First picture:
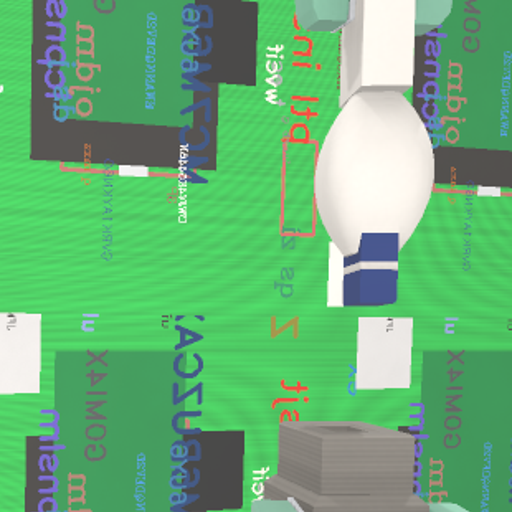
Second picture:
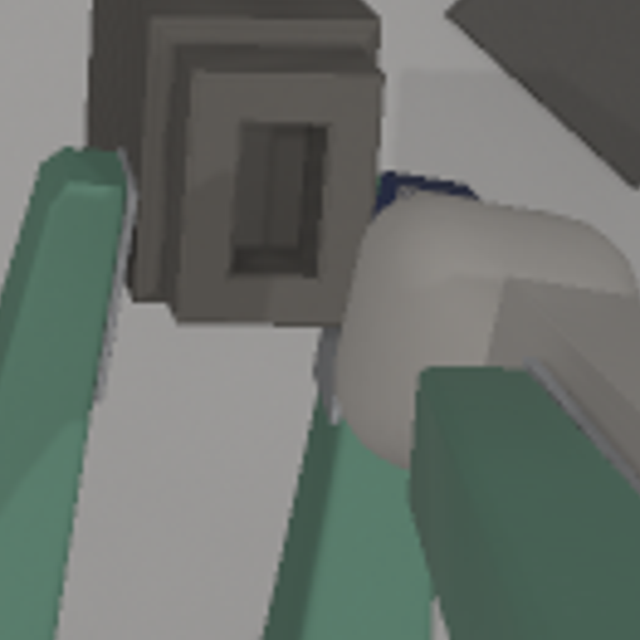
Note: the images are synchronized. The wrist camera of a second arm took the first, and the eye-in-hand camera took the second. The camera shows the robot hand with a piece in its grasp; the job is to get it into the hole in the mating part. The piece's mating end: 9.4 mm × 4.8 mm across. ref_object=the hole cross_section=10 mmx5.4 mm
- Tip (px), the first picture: (368, 304)
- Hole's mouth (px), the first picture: (343, 427)
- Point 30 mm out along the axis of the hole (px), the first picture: (350, 203)
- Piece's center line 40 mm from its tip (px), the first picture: (377, 7)
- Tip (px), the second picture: (404, 252)
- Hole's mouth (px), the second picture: (280, 203)
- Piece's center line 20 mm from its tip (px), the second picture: (497, 356)
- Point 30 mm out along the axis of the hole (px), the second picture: (383, 365)
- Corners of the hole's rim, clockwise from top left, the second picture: (243, 125), (329, 127), (317, 279), (233, 277)
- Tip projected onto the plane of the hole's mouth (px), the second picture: (345, 171)
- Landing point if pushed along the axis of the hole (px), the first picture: (364, 425)

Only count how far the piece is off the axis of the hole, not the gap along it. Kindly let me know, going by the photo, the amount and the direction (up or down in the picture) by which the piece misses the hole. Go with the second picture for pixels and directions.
Up, 2 mm

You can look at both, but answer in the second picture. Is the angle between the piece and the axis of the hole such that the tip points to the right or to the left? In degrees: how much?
Left, 1°

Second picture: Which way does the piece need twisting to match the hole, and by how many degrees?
Counterclockwise, 9°

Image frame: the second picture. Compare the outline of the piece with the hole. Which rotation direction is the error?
Clockwise

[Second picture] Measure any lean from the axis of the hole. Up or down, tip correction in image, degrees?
Up 3°

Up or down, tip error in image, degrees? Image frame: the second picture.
Down 3°
